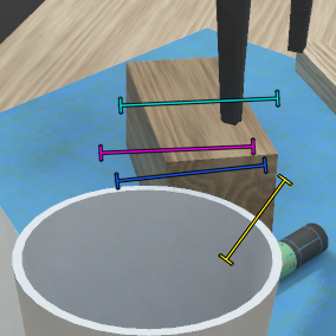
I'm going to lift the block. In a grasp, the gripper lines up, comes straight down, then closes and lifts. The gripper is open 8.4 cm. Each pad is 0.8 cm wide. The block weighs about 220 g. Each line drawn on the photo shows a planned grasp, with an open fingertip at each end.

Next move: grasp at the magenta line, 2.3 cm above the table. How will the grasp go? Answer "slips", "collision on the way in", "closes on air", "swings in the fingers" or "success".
success
